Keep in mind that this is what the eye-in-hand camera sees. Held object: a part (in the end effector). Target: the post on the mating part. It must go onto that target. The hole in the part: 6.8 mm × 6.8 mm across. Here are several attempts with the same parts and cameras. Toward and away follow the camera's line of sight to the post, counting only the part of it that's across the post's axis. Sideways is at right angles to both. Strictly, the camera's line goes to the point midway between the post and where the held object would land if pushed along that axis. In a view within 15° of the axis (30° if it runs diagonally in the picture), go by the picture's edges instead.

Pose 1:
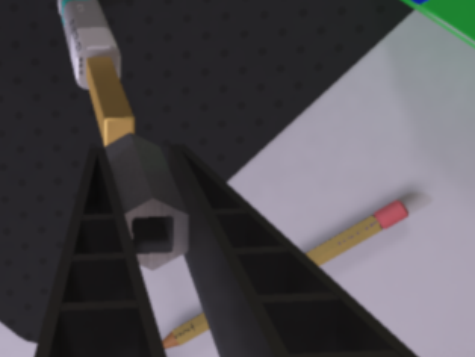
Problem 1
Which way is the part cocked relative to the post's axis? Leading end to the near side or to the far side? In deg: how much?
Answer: 0°
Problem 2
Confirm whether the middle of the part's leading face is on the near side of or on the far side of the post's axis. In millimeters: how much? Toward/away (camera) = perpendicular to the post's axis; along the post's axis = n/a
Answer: 0.0 mm
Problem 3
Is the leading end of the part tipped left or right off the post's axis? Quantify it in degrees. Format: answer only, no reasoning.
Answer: 0°
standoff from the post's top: 15.8 mm

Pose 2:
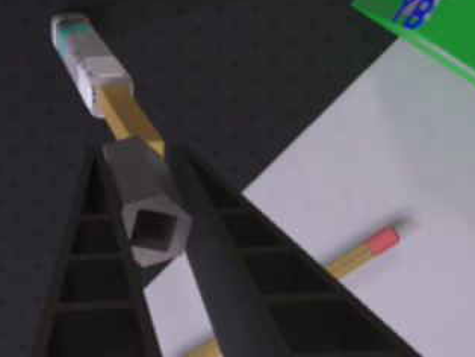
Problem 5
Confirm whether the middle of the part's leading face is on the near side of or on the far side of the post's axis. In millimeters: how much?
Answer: near side, 5.9 mm
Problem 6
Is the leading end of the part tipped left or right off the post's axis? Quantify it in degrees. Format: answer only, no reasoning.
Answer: right, 3°
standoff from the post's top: 12.0 mm

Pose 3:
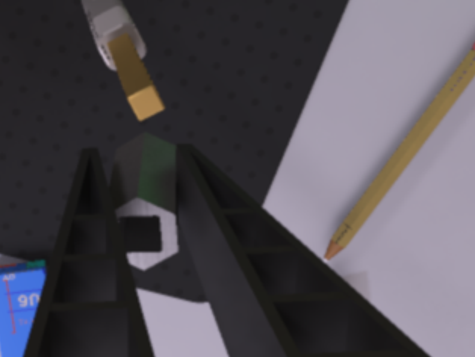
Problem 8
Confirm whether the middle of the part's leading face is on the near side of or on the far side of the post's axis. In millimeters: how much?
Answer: far side, 0.3 mm
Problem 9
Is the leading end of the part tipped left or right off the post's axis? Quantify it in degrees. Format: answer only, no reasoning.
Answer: right, 10°
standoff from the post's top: 28.1 mm

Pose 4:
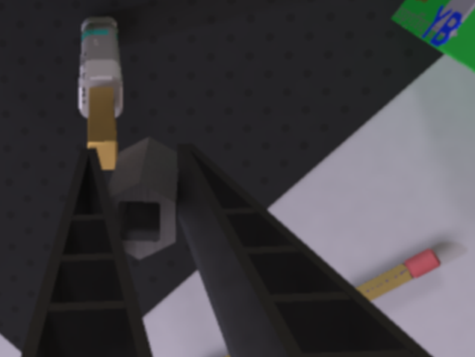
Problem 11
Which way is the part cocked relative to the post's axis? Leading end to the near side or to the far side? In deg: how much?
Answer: far side, 5°
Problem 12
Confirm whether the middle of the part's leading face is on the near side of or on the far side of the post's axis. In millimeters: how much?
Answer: near side, 3.8 mm
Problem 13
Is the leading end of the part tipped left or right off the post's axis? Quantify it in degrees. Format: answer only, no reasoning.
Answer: right, 6°
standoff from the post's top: 19.7 mm

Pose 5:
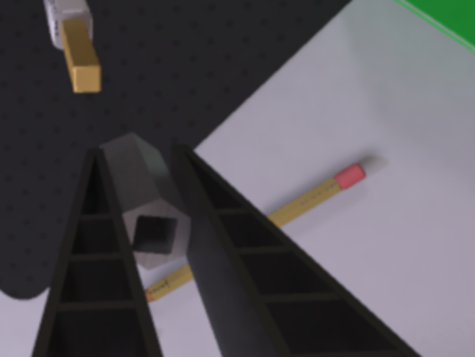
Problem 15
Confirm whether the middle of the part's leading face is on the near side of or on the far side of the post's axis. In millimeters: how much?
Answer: far side, 4.0 mm
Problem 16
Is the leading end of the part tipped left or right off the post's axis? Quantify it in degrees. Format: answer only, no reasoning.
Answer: left, 1°
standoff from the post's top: 42.1 mm

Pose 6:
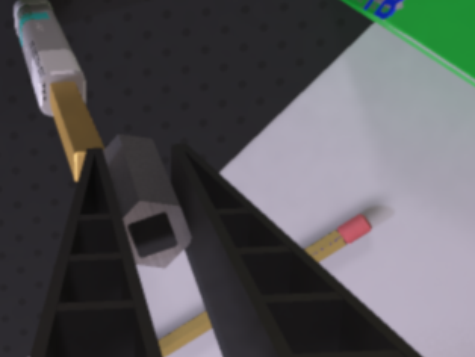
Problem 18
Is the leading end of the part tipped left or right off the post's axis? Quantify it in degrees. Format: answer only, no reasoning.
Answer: right, 4°
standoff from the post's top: 4.0 mm

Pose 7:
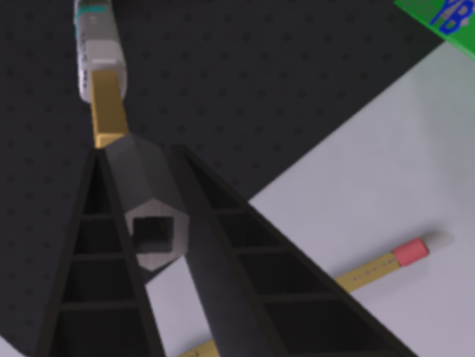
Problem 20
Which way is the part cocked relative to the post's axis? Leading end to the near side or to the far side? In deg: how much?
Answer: near side, 1°
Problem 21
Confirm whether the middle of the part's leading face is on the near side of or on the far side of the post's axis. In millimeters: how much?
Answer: 0.0 mm
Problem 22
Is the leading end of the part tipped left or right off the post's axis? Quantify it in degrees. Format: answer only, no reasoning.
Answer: left, 3°
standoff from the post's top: 8.2 mm

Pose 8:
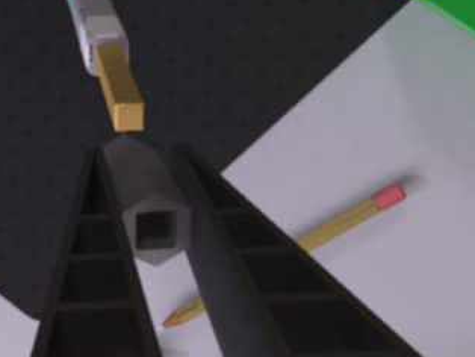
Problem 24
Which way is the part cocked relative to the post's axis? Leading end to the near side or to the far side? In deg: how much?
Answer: far side, 2°
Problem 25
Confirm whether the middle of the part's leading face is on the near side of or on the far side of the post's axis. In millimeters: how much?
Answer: near side, 1.6 mm
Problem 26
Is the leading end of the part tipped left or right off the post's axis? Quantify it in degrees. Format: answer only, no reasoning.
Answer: left, 4°
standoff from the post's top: 25.2 mm
